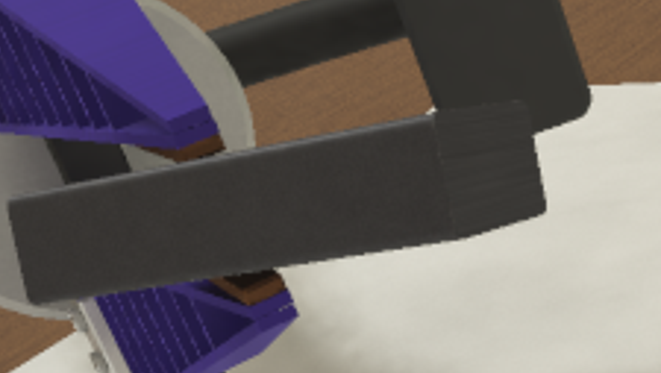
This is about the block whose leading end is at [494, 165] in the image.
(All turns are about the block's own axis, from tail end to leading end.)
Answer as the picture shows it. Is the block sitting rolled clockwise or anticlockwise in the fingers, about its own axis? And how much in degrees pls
clockwise, 15 degrees

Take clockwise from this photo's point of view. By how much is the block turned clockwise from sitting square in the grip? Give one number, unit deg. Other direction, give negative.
15

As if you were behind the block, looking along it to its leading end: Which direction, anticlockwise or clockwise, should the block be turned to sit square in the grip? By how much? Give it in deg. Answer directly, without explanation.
clockwise, 15 degrees

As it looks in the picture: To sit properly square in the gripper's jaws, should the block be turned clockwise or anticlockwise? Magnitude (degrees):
anticlockwise, 15 degrees
